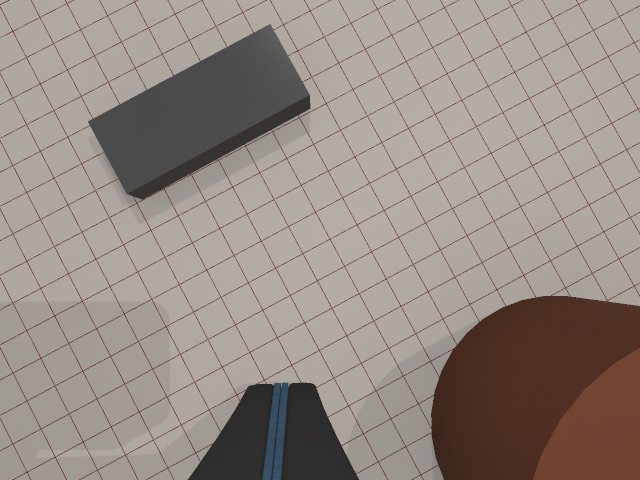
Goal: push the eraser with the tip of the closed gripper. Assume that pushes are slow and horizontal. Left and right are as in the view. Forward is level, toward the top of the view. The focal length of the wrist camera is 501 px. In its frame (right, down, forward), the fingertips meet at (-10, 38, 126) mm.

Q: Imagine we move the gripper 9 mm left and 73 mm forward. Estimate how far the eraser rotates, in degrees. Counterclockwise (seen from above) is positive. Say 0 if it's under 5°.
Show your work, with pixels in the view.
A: The push goes from (281, 389) to (248, 103).
In the view, it goes mostly up.
The center of mass is at (204, 114).
The push's line passes right of the center of mass.
Pushing up, right of the center of mass, turns it counterclockwise.
Answer: 22

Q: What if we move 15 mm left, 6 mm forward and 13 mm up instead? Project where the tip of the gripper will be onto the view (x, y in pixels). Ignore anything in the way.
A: (213, 375)

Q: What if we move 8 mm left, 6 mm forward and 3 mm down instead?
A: (252, 362)
